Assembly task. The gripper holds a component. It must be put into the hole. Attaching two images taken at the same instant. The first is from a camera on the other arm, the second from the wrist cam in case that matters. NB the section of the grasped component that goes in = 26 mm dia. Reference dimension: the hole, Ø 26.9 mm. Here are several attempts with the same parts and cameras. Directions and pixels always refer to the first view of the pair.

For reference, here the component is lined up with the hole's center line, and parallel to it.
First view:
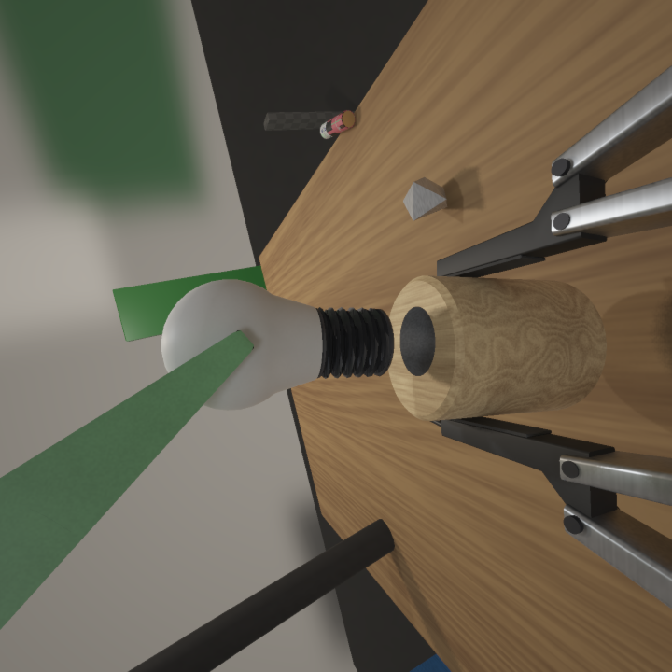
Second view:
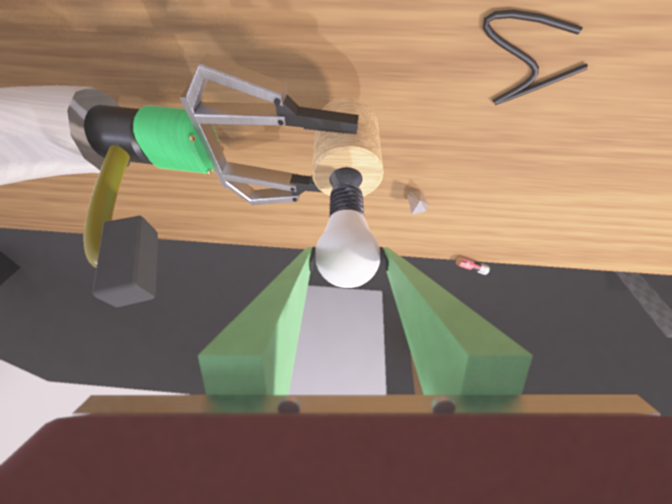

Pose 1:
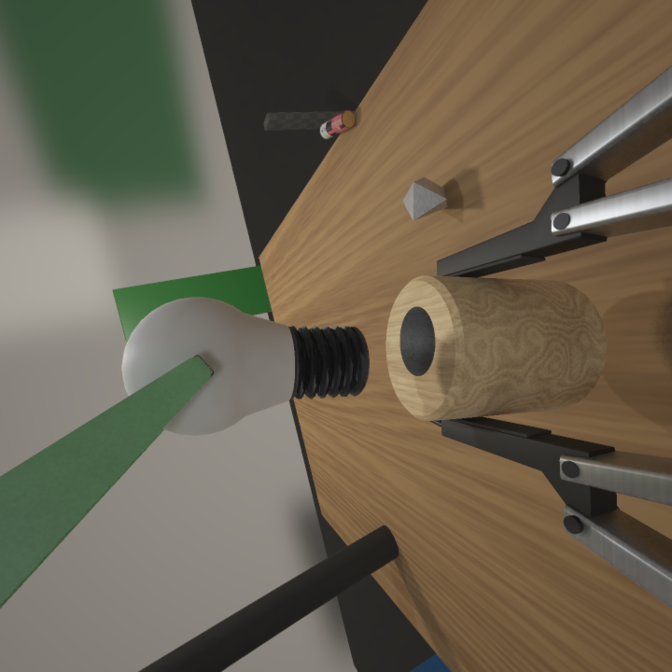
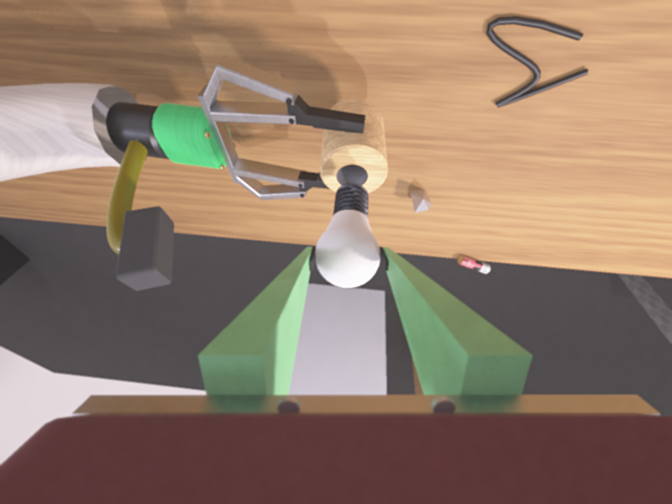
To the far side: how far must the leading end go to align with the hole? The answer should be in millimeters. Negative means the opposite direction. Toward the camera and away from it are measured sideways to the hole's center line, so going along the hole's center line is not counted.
0.4
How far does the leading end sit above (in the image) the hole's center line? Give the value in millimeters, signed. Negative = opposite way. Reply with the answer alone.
-6.7
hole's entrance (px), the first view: [415, 341]

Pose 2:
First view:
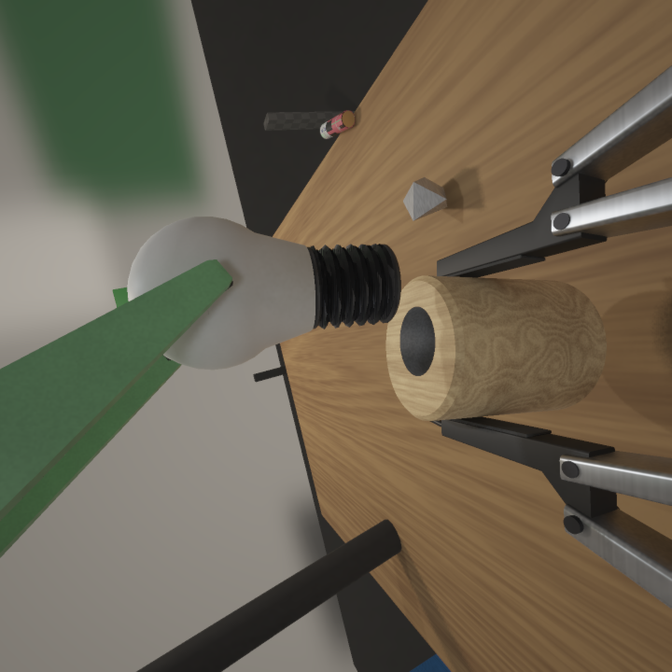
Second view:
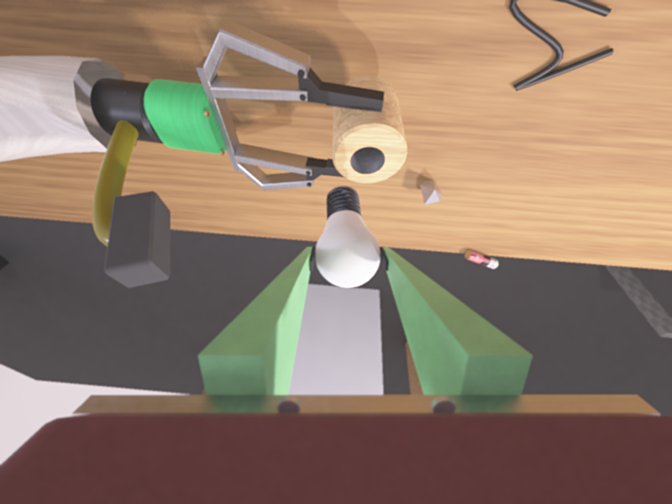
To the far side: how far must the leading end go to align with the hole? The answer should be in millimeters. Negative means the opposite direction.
16.4
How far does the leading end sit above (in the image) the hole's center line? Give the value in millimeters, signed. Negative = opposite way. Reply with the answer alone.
20.2
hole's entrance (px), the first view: [415, 341]

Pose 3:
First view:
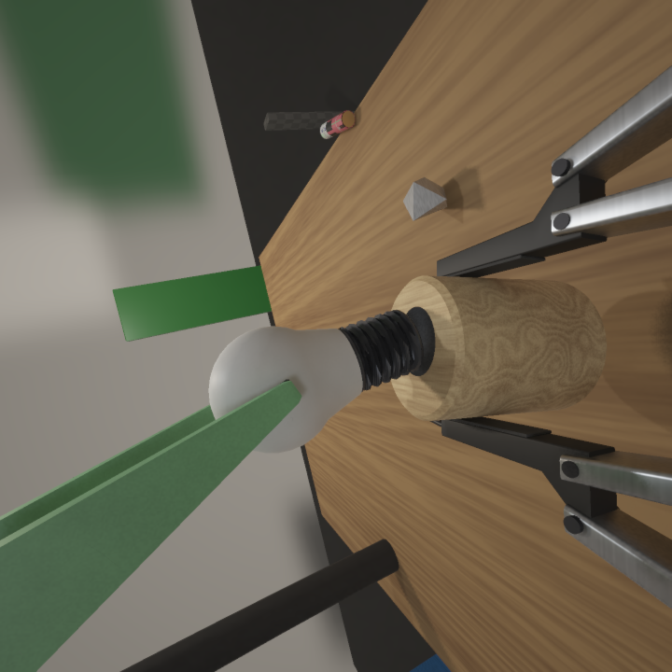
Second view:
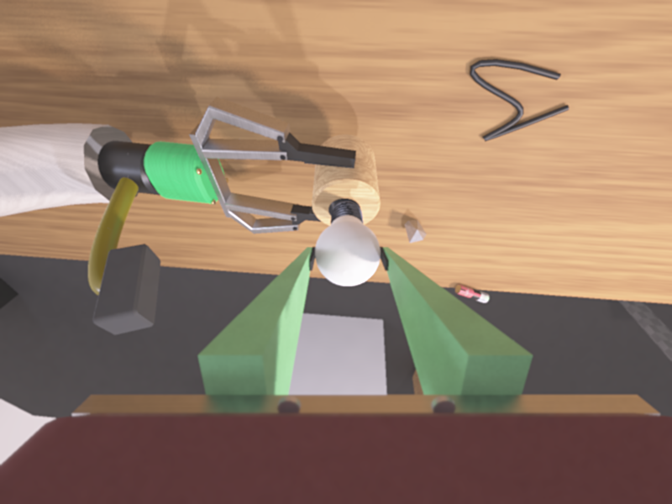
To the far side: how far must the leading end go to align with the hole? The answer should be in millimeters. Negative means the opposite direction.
-1.8
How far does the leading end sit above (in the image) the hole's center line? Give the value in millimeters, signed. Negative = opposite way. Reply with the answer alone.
0.7
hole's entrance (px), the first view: [415, 341]

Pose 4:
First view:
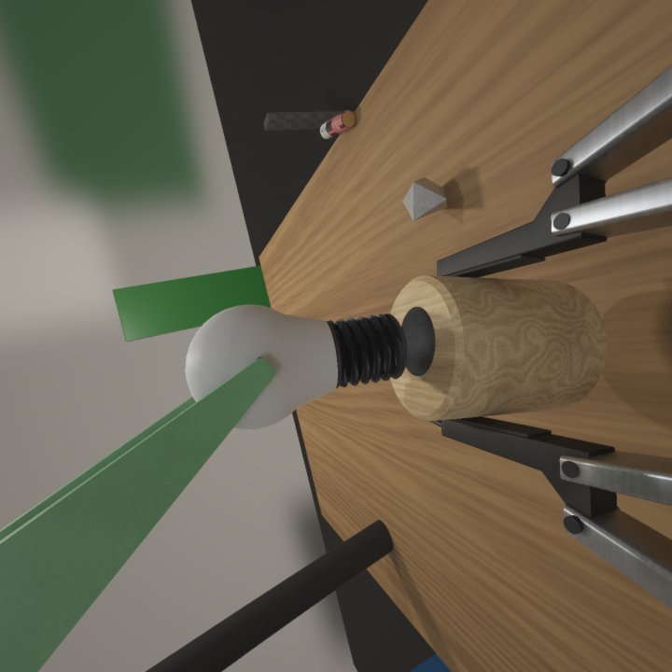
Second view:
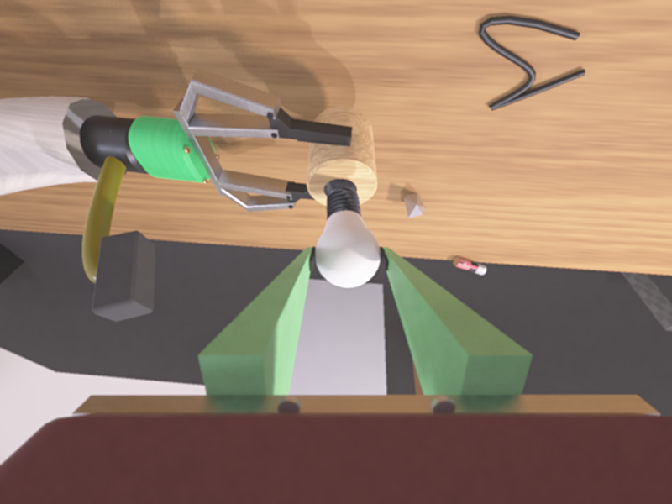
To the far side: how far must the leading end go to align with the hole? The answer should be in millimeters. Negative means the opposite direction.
-1.5
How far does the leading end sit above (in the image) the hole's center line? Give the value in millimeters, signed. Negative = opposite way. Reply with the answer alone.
-1.4
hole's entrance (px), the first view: [415, 341]

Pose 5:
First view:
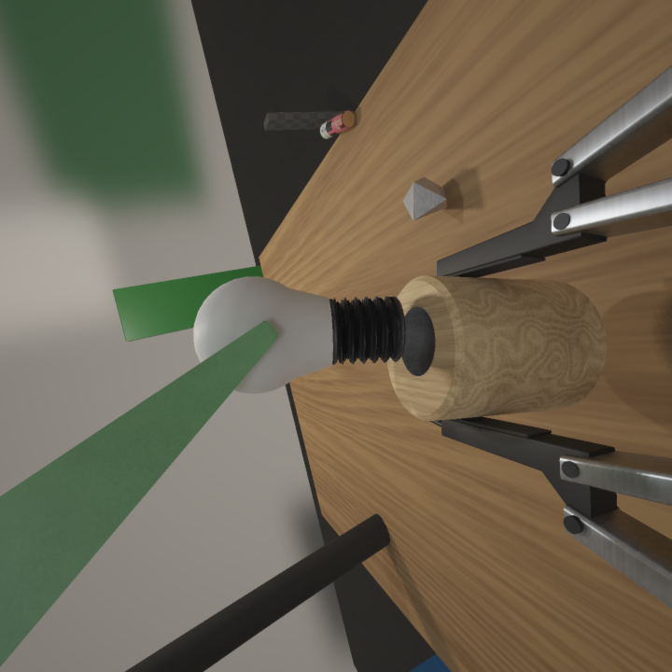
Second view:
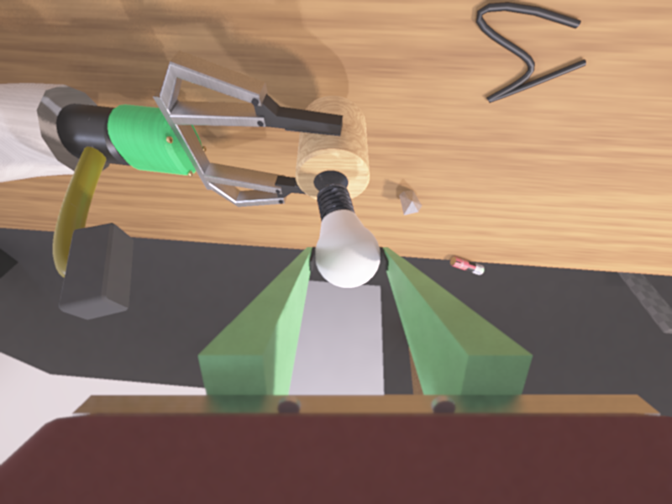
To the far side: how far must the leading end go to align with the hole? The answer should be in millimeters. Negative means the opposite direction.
-1.5
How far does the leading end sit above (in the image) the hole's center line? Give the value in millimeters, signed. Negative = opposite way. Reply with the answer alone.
5.0
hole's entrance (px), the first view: [415, 341]
